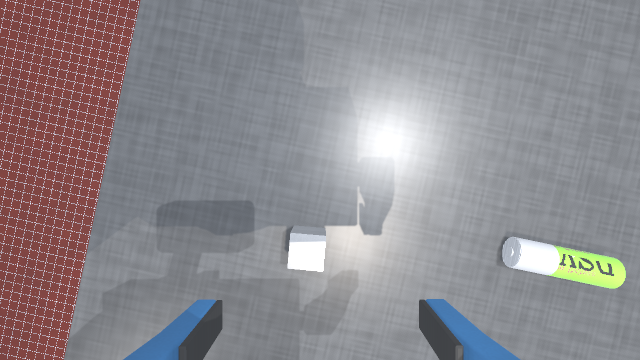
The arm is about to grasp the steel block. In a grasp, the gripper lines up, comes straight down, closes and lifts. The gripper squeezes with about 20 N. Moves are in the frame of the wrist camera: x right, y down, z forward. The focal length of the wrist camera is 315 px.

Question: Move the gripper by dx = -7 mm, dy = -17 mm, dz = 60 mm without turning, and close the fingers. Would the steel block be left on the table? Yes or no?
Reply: Yes
